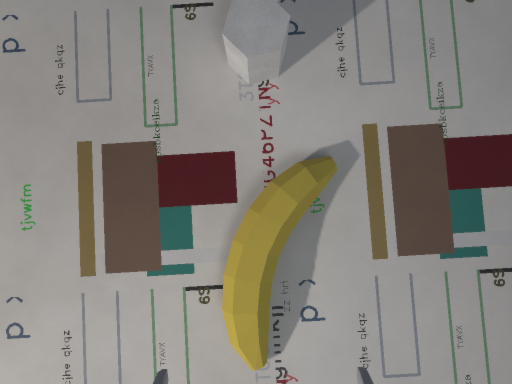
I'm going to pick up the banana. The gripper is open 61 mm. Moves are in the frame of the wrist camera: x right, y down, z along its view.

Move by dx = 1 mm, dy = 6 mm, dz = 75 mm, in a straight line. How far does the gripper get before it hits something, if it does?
All the way
